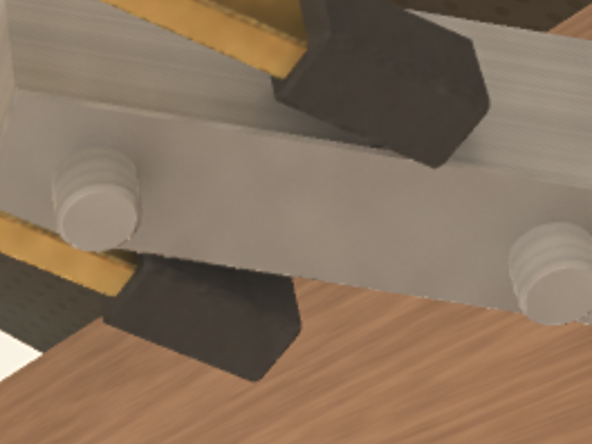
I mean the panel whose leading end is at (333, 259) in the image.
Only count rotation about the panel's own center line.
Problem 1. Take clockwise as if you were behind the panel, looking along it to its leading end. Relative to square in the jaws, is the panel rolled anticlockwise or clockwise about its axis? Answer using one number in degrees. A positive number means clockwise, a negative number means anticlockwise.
15
